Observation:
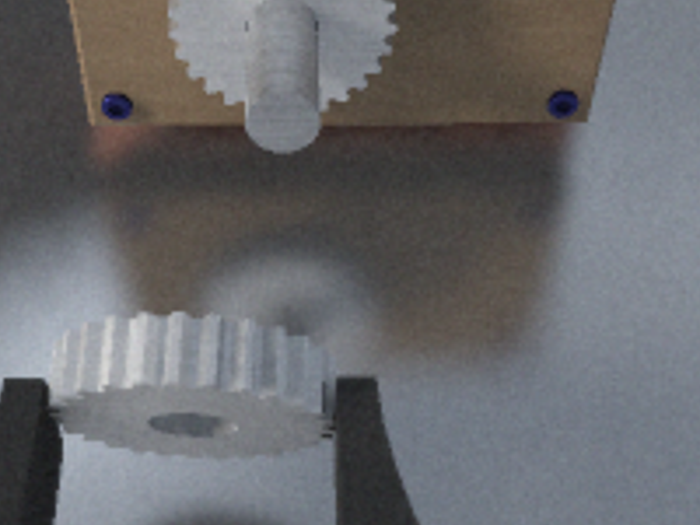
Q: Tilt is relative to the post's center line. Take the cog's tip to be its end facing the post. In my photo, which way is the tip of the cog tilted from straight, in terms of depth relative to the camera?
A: Toward the camera
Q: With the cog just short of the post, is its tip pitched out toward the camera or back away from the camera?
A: Out toward the camera
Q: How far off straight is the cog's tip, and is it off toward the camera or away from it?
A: 21°, toward the camera
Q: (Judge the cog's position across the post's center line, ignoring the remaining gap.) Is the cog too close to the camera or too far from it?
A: Too far
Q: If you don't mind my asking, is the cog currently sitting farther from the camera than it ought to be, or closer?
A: farther
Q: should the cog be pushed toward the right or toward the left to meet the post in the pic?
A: toward the right
